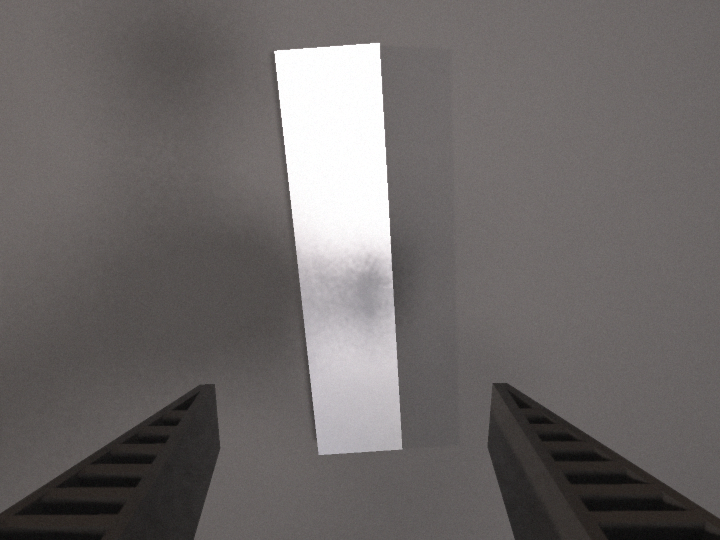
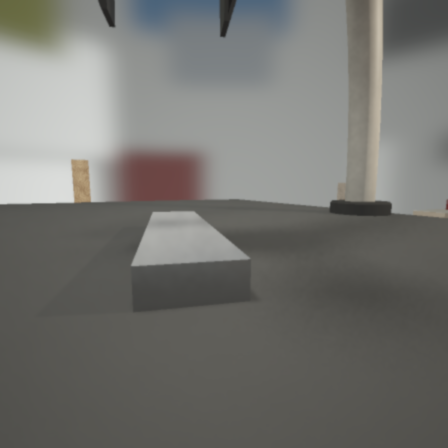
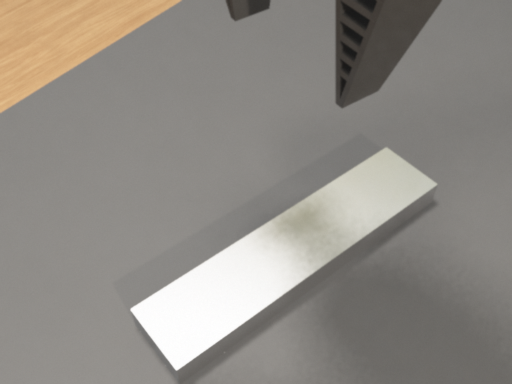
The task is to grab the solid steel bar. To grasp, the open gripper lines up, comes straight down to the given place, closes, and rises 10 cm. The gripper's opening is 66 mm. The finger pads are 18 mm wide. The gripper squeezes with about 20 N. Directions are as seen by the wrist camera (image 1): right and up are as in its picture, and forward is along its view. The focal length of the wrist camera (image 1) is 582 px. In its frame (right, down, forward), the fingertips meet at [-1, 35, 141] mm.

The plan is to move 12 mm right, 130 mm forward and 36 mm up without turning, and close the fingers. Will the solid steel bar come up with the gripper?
No.

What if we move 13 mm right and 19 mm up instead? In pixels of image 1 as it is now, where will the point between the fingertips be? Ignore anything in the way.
[408, 336]

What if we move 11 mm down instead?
[354, 459]

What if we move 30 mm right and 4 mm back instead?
[483, 420]

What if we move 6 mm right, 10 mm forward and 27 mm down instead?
[379, 510]

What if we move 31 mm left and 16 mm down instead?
[224, 483]

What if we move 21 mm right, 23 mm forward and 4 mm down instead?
[430, 408]
